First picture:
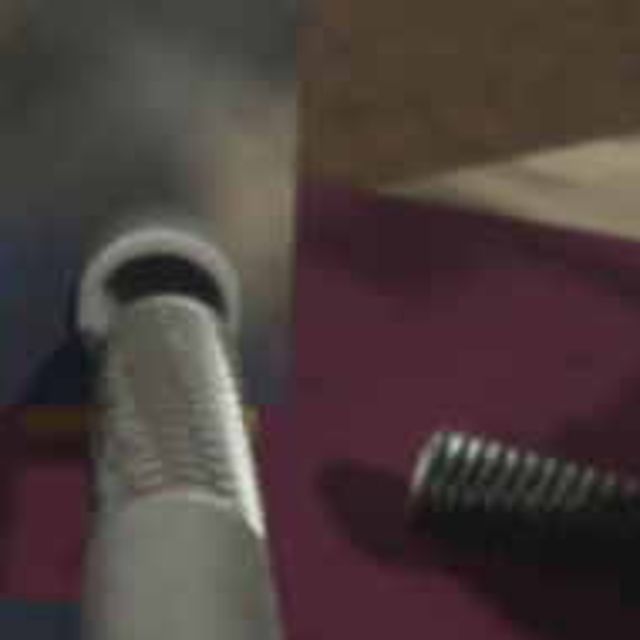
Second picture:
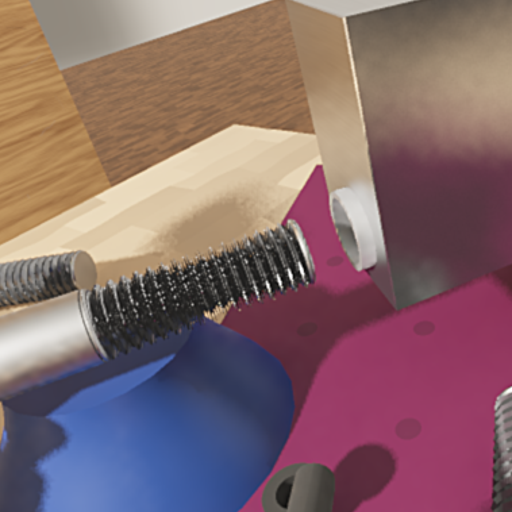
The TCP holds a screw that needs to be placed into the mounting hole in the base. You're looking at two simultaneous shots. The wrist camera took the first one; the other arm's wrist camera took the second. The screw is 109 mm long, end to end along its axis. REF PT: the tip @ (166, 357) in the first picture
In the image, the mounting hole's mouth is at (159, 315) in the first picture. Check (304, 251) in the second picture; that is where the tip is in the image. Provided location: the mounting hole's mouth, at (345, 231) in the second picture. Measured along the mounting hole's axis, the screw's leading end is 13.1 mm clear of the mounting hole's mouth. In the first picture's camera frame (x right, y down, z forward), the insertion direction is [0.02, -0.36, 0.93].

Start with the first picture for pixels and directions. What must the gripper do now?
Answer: Move the screw 1 mm to the left and 1 mm nearer to the camera. Then guide it straight in.
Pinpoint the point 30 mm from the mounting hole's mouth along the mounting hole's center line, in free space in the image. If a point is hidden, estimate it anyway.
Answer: (161, 405)
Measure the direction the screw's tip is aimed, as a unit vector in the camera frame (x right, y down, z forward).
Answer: [0.02, -0.36, 0.93]
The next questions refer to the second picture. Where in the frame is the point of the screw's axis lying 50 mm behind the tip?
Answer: (118, 317)
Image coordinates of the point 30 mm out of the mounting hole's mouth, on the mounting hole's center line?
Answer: (243, 267)
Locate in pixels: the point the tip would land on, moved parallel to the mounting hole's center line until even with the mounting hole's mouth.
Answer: (347, 235)
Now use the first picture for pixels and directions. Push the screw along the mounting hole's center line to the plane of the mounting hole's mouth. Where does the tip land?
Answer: (165, 321)
